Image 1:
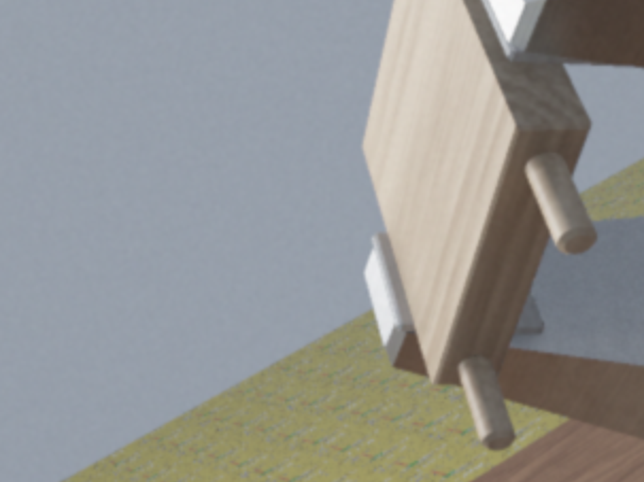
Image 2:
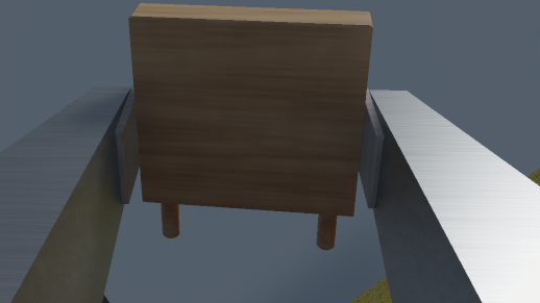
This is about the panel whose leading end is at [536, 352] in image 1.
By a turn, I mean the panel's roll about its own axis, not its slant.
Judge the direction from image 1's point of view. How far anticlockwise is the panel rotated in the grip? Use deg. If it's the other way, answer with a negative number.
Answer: 5
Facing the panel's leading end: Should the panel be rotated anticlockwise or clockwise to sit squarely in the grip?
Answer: Clockwise
